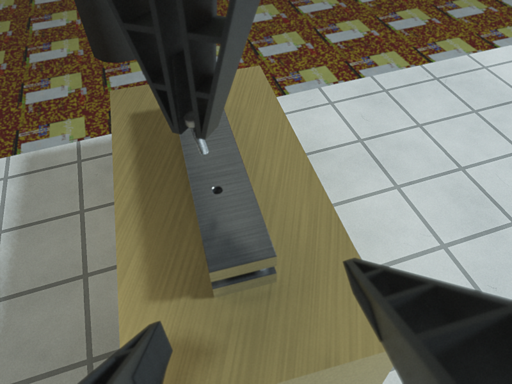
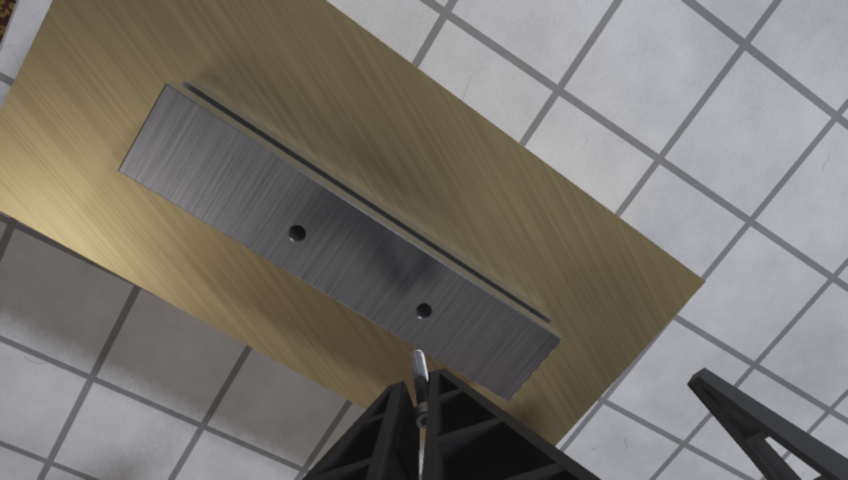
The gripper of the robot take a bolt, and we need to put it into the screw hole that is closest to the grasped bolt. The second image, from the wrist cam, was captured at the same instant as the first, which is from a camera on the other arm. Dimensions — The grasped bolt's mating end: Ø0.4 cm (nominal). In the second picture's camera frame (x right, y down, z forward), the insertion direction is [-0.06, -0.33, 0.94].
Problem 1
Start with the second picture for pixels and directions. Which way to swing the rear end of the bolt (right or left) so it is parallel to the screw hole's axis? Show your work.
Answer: Tip at (417, 355)
20 mm back along its center line: (426, 411)
If it were straight, that would be at (421, 399)
The difference has a component of 3.3 px right
At about 4.16 px/mm, that's 3.3 / 4.16 = 0.8 mm
Its rear end leans asin(0.8 / 20) = 2° that way, so its tip points left
Answer: Left

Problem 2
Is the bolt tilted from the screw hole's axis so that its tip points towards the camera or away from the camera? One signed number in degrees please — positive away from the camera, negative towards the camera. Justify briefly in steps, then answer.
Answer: If it were straight, the bolt would be seen about 31° from end-on
It's seen about 43° from end-on
Its rear end leans 43 - 31 = 12° away from the camera, so its tip points towards the camera
Answer: -12
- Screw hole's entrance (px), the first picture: (217, 189)
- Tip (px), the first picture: (204, 151)
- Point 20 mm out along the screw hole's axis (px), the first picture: (212, 159)
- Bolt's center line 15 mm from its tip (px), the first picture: (196, 129)
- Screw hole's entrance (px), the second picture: (424, 311)
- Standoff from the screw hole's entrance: 23.6 mm
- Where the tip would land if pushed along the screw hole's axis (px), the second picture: (413, 315)
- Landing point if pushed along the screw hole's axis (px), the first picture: (210, 188)

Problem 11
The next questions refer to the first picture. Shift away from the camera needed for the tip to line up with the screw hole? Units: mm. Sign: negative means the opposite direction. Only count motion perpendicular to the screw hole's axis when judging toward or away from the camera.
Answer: -1.7
